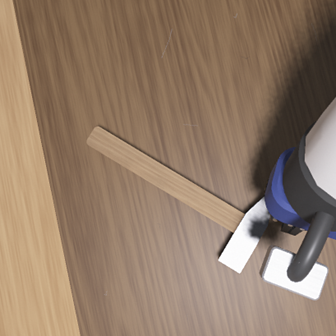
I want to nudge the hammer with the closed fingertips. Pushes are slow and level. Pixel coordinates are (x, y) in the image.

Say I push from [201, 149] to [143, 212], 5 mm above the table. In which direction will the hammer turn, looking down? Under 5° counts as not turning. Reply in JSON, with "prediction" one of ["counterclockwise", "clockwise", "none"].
{"prediction": "counterclockwise"}
